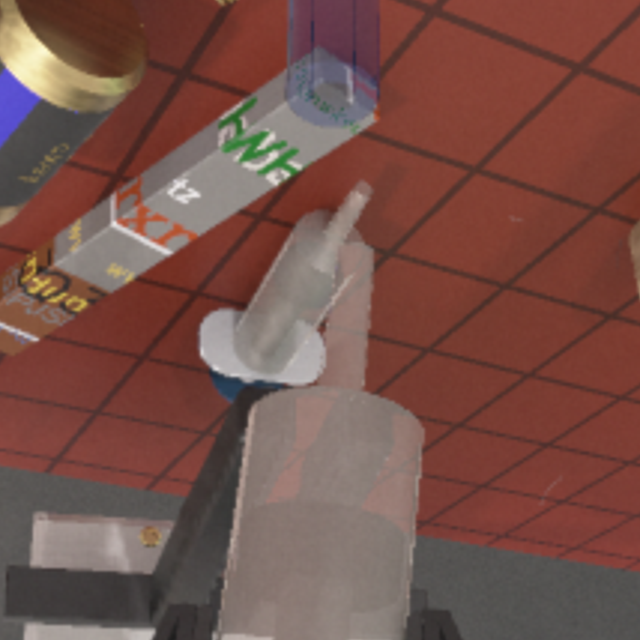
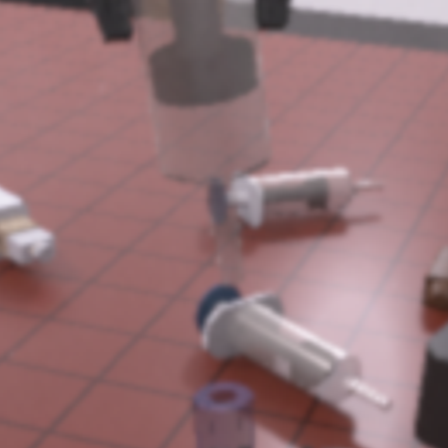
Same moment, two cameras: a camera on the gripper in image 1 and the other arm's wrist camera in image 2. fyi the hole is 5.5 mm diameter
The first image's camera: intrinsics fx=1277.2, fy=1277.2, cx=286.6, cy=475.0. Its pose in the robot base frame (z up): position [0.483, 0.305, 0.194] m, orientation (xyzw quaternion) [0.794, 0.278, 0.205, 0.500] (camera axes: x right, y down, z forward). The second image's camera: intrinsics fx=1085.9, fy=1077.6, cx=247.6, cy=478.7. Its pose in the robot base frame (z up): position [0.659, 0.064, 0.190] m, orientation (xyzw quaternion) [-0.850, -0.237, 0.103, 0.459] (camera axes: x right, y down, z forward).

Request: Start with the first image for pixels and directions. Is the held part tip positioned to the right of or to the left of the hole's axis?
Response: right

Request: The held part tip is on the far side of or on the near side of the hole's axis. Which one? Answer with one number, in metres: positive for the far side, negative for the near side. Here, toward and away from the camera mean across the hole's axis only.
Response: -0.0004

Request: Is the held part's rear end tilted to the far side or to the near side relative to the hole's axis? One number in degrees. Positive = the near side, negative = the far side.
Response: -2

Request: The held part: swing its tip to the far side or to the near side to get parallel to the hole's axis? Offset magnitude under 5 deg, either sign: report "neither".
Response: neither
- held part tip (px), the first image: (356, 252)
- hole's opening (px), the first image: (332, 97)
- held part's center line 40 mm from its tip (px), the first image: (317, 587)
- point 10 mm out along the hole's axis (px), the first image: (331, 163)
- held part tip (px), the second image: (232, 280)
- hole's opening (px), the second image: (223, 396)
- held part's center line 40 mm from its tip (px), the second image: (200, 50)
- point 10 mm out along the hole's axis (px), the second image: (220, 349)
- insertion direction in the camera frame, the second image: [0.03, 0.83, 0.55]
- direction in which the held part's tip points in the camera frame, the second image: [0.12, 0.79, 0.60]
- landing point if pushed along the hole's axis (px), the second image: (238, 393)
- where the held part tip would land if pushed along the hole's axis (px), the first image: (357, 95)

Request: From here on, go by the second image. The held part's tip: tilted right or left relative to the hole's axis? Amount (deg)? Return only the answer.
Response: right, 5 deg

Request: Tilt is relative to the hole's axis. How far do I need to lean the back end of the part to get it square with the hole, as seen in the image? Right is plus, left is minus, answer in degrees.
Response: 5°

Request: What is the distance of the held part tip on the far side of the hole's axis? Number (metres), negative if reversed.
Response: 0.0009

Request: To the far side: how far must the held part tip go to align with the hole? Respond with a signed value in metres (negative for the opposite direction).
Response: -0.0009
